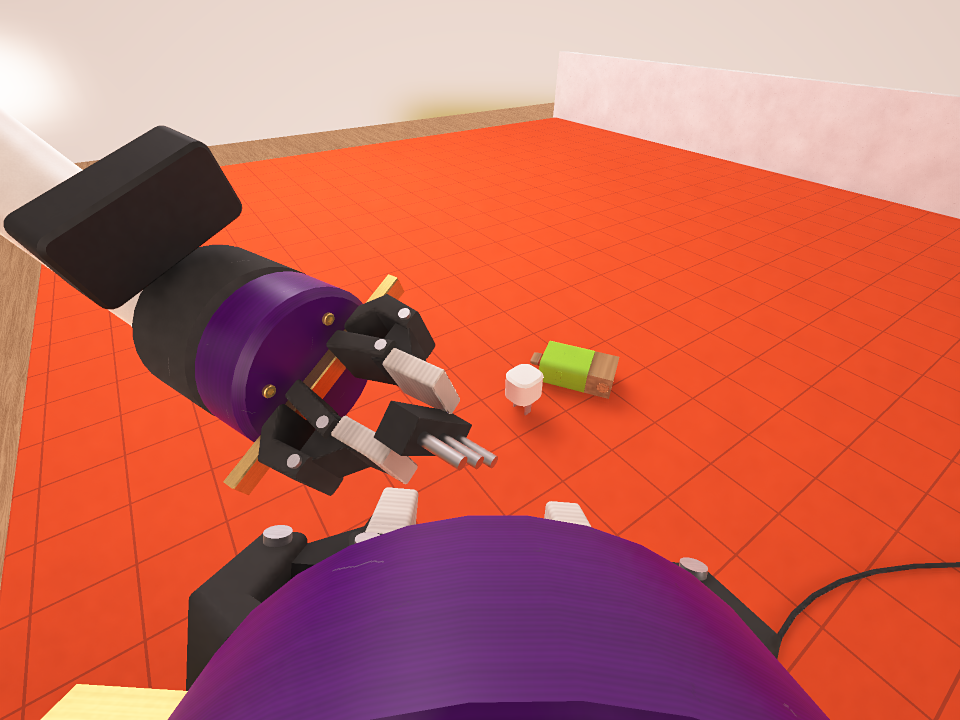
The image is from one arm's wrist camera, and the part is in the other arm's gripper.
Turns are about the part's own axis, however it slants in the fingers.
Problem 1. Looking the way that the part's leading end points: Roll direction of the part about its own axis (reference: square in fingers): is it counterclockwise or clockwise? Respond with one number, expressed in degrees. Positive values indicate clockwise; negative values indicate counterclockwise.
22
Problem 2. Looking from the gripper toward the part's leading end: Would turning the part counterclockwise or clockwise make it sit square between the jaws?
counterclockwise
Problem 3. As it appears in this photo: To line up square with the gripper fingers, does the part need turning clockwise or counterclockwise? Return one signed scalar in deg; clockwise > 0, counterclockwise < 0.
22
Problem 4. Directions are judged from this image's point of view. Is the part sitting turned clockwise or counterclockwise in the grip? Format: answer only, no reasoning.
counterclockwise
